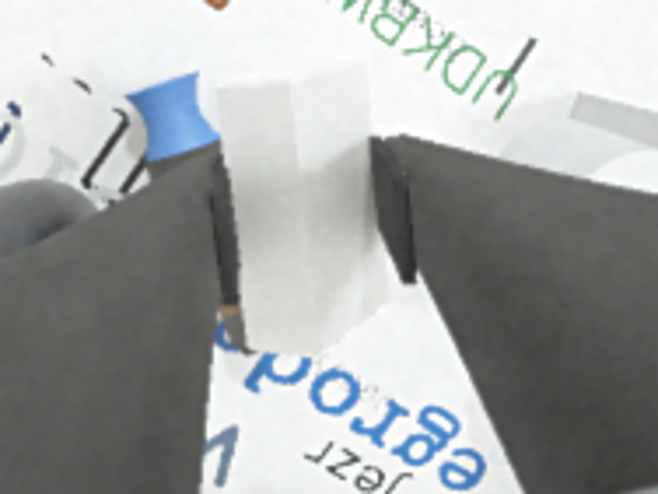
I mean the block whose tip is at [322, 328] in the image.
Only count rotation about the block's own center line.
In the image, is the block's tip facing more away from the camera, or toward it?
away

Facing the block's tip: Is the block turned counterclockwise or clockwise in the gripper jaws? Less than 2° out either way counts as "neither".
counterclockwise

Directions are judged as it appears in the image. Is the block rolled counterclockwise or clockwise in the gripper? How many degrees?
32° clockwise
